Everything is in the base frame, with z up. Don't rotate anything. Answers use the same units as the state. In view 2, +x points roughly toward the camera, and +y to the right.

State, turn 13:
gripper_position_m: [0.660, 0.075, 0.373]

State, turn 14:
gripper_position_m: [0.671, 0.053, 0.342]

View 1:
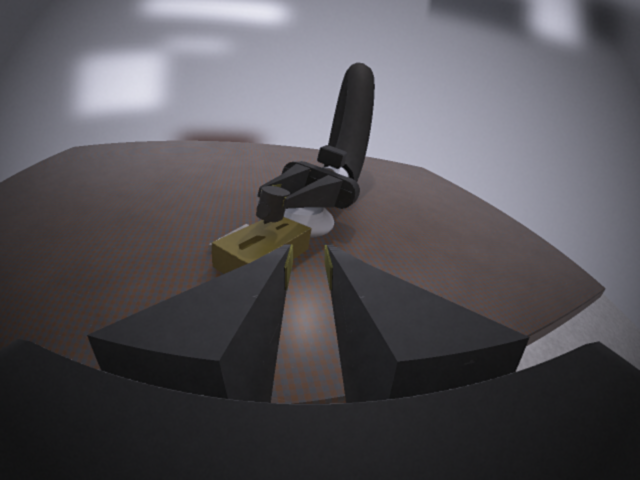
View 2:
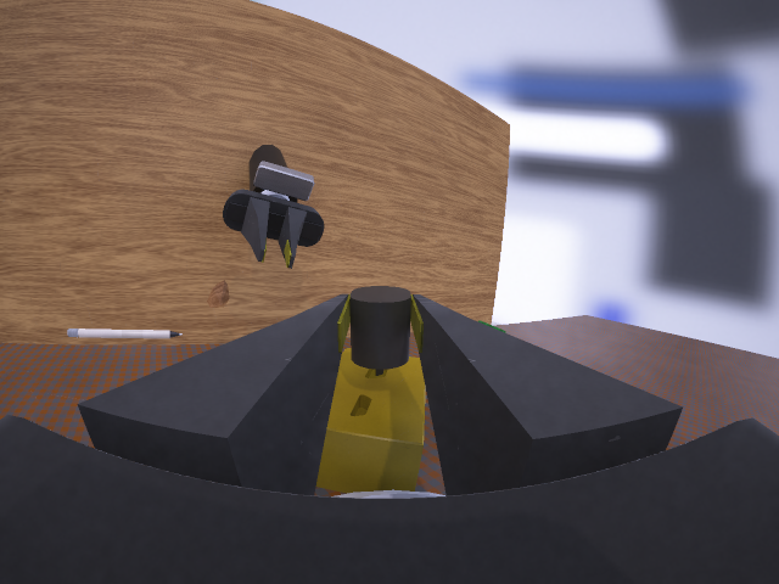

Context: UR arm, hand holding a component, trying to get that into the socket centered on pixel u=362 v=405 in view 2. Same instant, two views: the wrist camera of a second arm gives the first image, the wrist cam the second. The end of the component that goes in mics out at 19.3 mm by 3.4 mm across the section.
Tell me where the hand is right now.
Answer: [0.671, 0.053, 0.342]
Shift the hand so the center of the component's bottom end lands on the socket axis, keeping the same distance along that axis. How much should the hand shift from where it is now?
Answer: [0.019, -0.008, 0.000]
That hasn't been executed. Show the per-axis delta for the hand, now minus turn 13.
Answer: [0.011, -0.022, -0.031]
